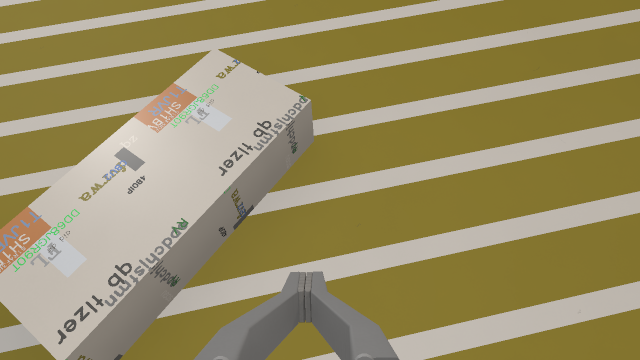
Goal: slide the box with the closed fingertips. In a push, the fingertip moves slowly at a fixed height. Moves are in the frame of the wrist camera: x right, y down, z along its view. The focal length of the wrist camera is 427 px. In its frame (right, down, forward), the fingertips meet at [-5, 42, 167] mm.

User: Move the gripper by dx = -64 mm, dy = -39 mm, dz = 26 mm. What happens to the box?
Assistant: It slides along with almost no turn.

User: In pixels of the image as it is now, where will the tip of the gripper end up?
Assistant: [166, 185]

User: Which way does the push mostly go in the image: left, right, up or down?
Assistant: left

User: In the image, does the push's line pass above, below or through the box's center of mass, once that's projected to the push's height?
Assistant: Through it
